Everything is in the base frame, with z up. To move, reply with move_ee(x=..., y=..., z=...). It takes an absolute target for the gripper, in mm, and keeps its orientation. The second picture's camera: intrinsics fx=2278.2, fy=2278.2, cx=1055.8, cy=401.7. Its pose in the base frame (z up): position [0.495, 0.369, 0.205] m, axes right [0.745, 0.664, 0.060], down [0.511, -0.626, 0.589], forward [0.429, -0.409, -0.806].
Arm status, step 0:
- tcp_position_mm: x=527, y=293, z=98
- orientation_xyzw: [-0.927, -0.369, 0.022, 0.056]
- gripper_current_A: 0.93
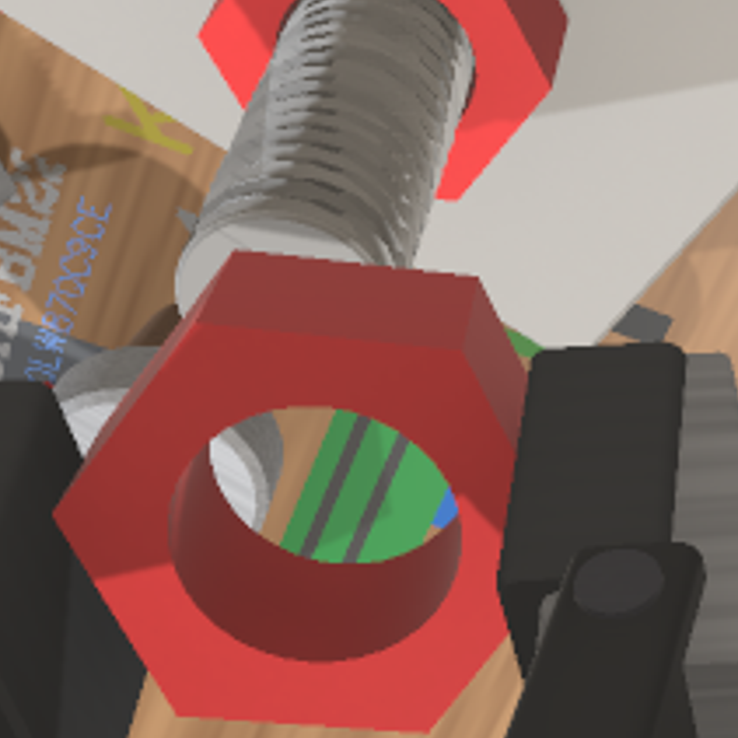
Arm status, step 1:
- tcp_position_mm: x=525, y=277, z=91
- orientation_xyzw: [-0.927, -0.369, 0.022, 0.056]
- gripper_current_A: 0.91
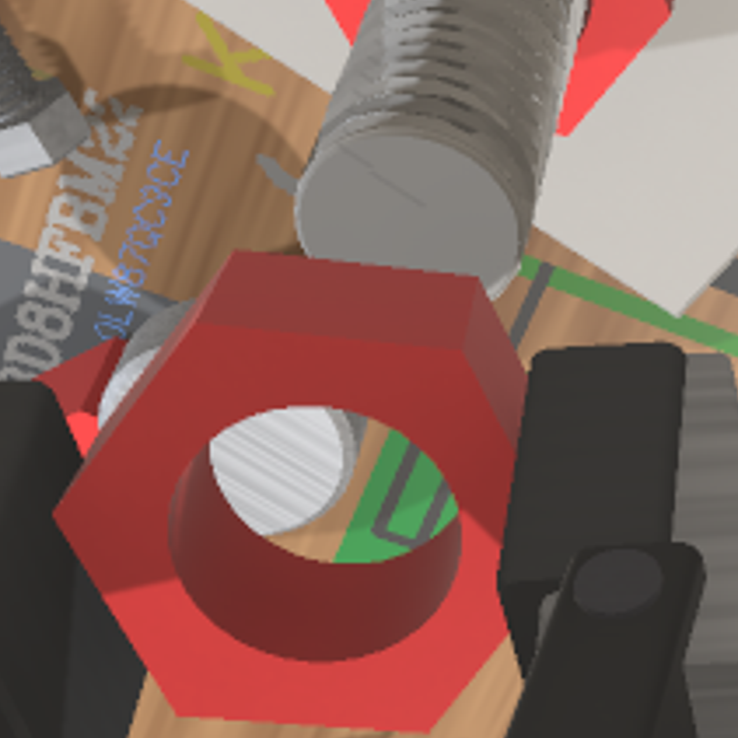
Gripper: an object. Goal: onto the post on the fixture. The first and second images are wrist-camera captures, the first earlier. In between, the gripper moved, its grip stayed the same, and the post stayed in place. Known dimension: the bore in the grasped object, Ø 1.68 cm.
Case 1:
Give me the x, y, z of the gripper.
x=525, y=277, z=91
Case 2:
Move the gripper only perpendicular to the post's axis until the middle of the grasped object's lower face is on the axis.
move_ee(x=522, y=285, z=91)
